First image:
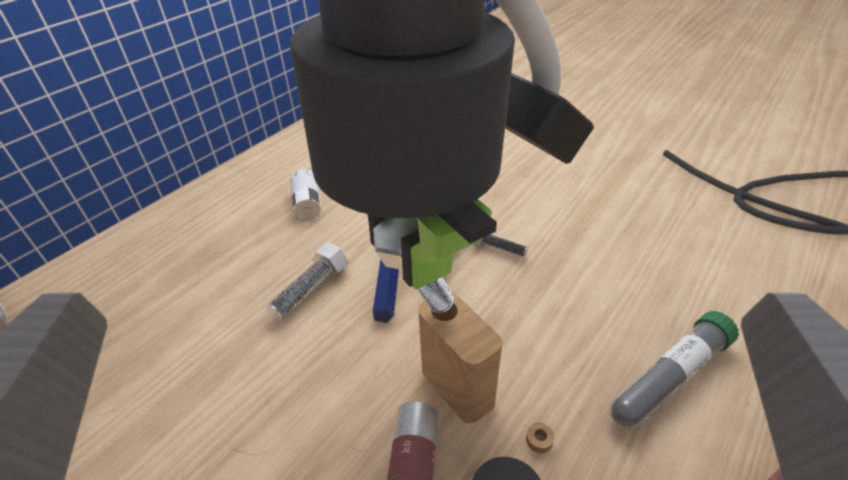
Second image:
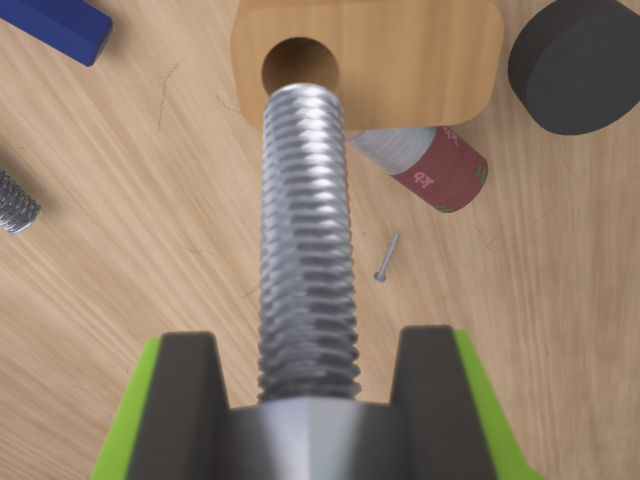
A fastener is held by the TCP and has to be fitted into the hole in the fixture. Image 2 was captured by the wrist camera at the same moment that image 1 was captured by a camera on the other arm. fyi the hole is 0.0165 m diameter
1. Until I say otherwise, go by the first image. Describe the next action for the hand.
Tilt the fastener's tail end 16.7° right and 11.7° away from the camera, pivoting on its leading end. Shift the fastener 1.8 mm right and 1.7 mm away from the camera. Then guide it straight in.

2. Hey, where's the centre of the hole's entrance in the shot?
(444, 310)

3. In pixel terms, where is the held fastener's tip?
(441, 301)

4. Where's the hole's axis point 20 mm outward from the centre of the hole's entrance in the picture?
(444, 288)

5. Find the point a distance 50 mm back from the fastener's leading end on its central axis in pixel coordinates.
(413, 256)

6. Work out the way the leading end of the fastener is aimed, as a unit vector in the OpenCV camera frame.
[0.32, 0.56, 0.77]

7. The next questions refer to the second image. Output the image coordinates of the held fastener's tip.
(303, 110)

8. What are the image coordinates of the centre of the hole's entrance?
(300, 76)

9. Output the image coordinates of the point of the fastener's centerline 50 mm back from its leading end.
(308, 360)

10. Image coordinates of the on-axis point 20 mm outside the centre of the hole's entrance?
(301, 123)

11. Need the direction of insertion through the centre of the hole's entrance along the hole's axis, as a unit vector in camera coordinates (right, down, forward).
[-0.04, -0.67, 0.74]

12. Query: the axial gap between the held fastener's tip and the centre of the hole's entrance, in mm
10.4 mm

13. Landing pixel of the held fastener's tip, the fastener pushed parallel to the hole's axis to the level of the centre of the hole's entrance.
(302, 87)

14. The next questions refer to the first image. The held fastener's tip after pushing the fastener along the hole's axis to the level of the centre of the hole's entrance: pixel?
(441, 312)

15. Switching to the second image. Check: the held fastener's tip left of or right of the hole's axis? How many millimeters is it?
right, 0.4 mm
